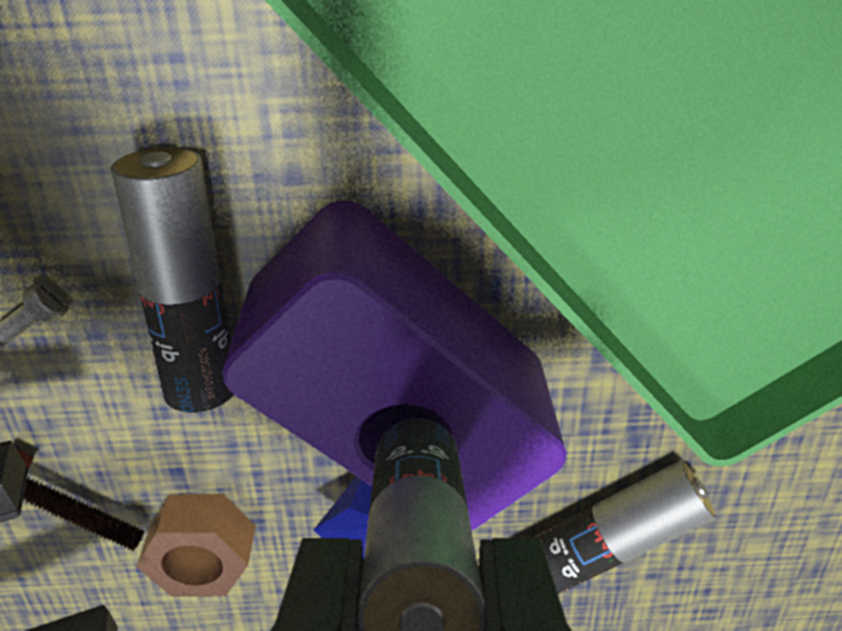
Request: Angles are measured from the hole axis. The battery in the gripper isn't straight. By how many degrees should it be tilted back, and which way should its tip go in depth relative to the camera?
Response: 22°, tip toward the camera
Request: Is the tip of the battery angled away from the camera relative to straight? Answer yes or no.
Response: yes
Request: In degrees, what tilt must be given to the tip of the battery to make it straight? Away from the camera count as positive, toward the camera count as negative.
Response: -22°
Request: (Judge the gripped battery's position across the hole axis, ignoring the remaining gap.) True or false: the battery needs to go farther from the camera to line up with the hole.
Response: False
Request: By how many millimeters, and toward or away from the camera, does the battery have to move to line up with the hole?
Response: 1 mm toward the camera.
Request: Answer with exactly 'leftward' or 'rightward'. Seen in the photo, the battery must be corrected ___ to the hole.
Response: leftward
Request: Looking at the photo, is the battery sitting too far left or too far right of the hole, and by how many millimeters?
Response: Too far right, 3 mm
